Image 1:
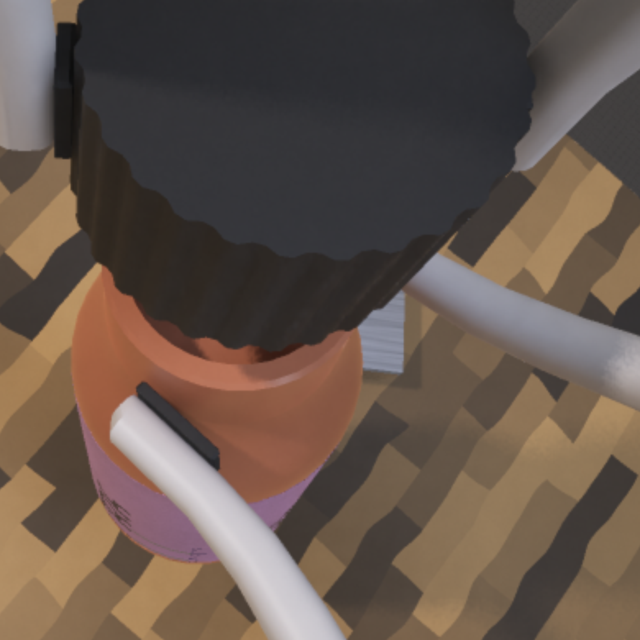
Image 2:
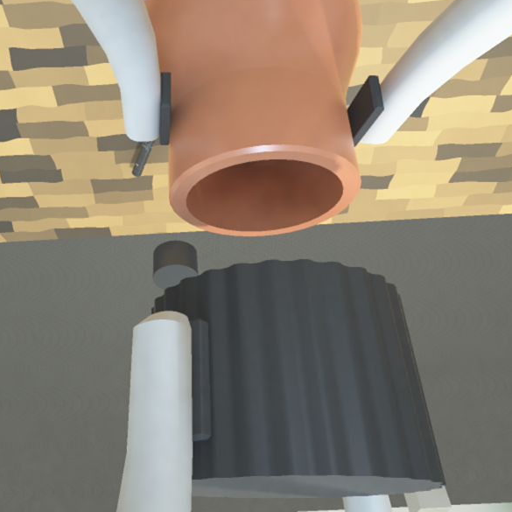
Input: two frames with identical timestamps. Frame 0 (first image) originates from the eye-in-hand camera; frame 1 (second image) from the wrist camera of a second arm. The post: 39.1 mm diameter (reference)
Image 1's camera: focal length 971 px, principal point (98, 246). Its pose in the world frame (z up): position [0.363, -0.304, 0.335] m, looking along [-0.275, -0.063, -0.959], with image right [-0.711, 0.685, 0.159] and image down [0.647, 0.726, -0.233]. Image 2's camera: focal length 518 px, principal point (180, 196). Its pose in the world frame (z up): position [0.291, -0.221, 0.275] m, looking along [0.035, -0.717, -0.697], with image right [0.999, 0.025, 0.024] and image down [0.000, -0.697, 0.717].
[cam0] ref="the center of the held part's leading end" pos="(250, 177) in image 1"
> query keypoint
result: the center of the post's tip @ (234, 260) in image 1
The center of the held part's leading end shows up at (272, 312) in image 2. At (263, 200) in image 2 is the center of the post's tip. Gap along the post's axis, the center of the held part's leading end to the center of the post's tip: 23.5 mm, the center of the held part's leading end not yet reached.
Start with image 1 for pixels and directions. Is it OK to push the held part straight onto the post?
Not yet. Tilt the held part's tail end 5° to the left, pivoting on its leading end. Shift the held part 1 mm toward the viewer. Then guide it straight on.
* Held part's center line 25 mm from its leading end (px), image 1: (296, 66)
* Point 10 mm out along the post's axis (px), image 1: (240, 229)
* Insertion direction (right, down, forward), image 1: [0.04, 0.43, 0.90]
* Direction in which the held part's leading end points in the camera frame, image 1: [-0.04, 0.38, 0.92]
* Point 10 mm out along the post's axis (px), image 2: (267, 245)
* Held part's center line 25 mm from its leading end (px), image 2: (286, 462)
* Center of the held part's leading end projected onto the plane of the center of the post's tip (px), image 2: (260, 201)
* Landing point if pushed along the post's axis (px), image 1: (234, 256)
